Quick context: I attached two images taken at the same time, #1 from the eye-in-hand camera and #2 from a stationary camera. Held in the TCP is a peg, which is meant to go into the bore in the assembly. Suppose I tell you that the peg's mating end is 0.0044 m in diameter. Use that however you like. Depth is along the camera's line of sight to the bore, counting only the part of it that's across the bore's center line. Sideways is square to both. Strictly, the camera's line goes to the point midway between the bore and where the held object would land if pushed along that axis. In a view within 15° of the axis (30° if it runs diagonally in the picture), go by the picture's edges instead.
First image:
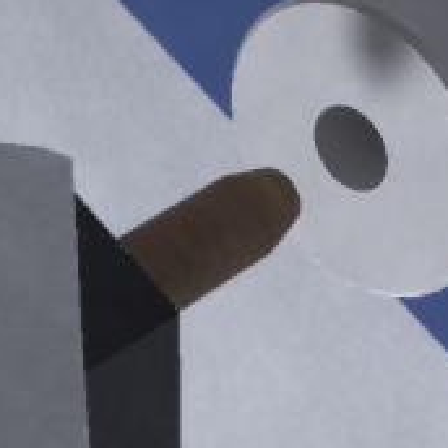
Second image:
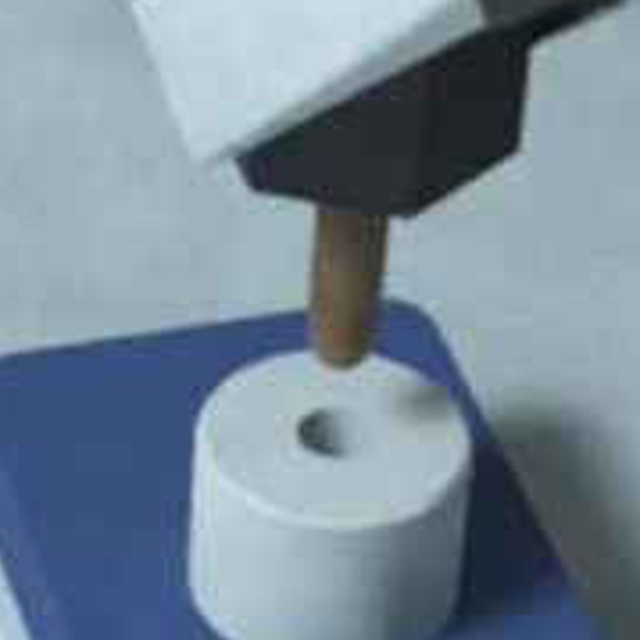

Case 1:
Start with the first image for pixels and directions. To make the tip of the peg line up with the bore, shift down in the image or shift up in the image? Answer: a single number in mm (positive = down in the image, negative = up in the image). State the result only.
-0.1
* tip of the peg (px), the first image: (276, 196)
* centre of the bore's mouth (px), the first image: (350, 148)
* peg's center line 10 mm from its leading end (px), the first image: (146, 276)
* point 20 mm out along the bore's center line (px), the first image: (93, 307)
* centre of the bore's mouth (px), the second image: (335, 433)
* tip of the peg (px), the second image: (340, 353)
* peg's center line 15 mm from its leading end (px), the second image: (358, 151)
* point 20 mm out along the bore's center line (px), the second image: (356, 168)
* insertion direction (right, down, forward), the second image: [-0.02, 0.75, 0.66]
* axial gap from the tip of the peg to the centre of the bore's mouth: 6.3 mm
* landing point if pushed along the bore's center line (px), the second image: (334, 434)
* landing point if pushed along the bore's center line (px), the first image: (350, 150)
